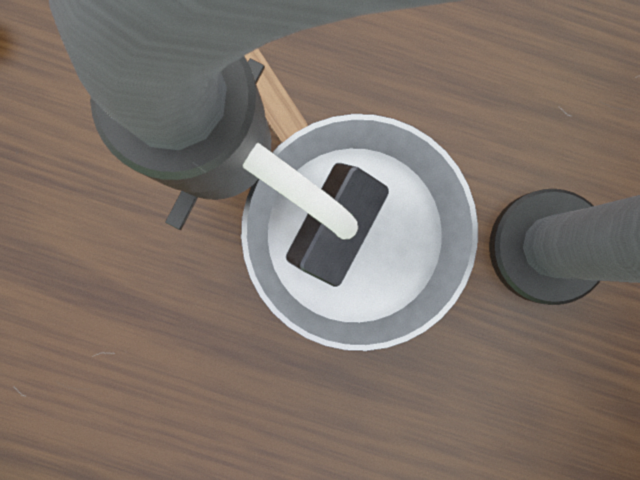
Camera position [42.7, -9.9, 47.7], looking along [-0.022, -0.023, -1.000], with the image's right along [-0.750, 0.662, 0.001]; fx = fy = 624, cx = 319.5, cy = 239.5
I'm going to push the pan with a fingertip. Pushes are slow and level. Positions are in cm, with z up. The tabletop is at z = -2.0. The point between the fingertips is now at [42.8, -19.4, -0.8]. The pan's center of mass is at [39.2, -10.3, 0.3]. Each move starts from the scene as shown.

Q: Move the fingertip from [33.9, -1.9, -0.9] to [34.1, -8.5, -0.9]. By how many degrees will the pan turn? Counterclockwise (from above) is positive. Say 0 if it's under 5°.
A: 22

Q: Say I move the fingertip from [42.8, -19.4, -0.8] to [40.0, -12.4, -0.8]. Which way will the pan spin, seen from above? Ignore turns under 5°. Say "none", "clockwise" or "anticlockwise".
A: none

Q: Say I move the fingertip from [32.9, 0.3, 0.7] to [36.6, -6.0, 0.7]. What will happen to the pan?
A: It slides along with almost no turn.

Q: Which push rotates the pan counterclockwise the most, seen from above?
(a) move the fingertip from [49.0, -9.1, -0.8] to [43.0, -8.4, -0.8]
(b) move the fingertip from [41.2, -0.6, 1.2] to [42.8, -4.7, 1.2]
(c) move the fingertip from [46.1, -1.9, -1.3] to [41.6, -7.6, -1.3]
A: (a)

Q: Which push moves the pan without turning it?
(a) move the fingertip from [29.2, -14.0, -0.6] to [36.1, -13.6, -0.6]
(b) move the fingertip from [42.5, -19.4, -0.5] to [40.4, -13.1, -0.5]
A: (b)

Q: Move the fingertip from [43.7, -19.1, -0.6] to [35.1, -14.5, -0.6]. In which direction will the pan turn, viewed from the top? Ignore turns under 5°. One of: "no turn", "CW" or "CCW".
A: CW

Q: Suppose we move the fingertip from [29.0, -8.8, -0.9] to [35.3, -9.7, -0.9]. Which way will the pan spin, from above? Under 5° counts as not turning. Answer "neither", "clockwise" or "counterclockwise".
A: neither

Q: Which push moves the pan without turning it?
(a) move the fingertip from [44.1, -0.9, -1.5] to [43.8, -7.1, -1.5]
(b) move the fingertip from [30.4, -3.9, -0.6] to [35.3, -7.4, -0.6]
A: (b)
